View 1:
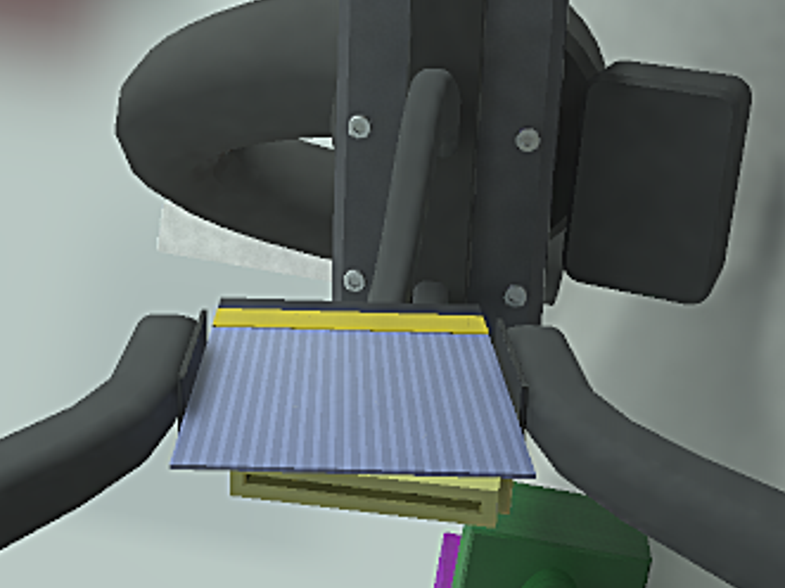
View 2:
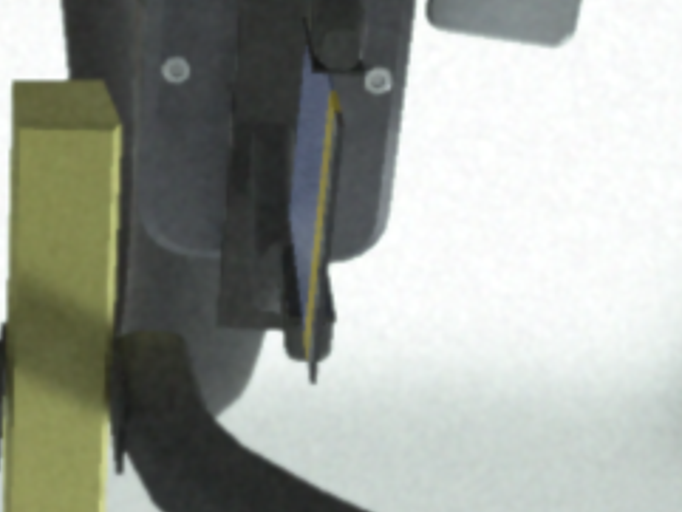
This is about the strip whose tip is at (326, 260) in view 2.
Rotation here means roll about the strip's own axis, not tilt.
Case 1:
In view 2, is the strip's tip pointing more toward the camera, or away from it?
toward
